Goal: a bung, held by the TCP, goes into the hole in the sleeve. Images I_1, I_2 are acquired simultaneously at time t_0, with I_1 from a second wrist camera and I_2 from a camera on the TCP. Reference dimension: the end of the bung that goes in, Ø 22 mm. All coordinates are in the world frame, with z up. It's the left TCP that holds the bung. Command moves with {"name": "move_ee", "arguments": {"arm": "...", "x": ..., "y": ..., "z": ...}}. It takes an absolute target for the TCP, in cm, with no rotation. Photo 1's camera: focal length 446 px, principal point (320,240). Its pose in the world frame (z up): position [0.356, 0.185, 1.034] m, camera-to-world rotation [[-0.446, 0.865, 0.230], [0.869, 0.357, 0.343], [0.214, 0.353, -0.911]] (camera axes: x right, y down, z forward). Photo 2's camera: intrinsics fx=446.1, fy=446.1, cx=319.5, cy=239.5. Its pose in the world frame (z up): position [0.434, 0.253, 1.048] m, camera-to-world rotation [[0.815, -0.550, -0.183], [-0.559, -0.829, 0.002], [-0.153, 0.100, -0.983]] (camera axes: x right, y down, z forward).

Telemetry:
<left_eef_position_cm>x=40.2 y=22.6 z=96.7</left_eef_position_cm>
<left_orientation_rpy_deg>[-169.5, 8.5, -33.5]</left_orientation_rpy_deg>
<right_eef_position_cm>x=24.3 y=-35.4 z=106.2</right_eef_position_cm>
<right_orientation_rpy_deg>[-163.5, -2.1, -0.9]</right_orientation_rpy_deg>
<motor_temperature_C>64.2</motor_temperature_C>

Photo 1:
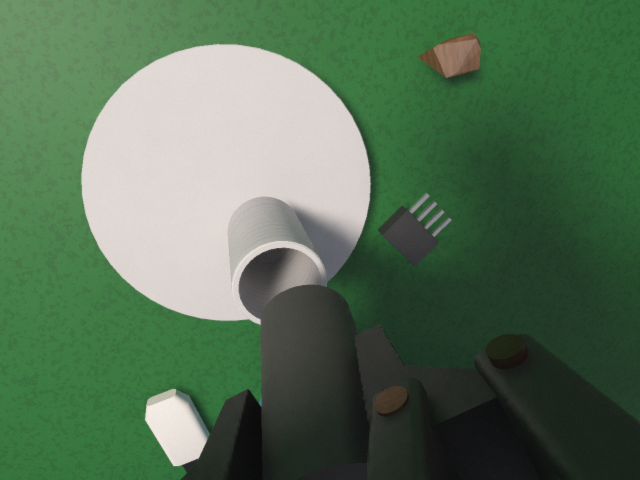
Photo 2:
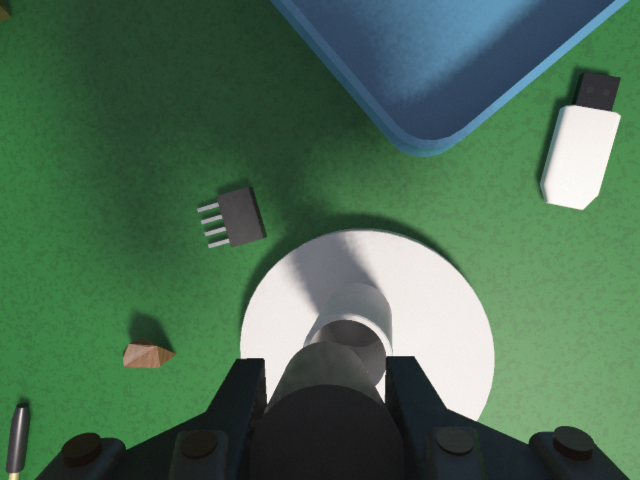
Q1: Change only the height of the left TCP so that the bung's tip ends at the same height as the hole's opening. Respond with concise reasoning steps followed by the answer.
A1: Now at x=40.2 y=22.6 z=96.7
Move by x=0.0 y=0.0 z=-2.0
x: 40.2 + 0.0 = 40.2
y: 22.6 + 0.0 = 22.6
z: 96.7 - 2.0 = 94.7
=> {"name": "move_ee", "arguments": {"arm": "left", "x": 40.2, "y": 22.6, "z": 94.7}}
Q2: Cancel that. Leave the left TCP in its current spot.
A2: {"name": "move_ee", "arguments": {"arm": "left", "x": 40.2, "y": 22.6, "z": 96.7}}
